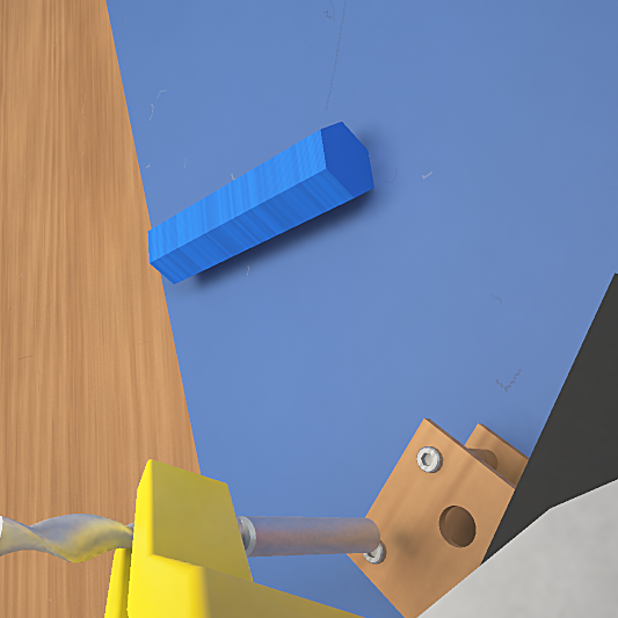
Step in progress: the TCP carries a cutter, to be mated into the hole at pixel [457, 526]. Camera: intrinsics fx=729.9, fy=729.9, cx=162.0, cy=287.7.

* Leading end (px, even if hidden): (367, 535)
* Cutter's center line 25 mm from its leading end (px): (280, 536)
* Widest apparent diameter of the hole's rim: 43 px
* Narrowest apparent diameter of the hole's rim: 35 px
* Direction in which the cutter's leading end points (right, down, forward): [0.75, 0.21, 0.62]
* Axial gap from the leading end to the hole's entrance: 7.8 mm
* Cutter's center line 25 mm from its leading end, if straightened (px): (274, 541)
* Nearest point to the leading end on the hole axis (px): (432, 527)
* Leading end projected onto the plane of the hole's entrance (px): (392, 533)
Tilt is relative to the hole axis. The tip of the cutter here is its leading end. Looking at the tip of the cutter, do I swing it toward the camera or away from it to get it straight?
Toward
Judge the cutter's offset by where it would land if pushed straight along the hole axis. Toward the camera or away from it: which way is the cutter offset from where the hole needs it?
Away
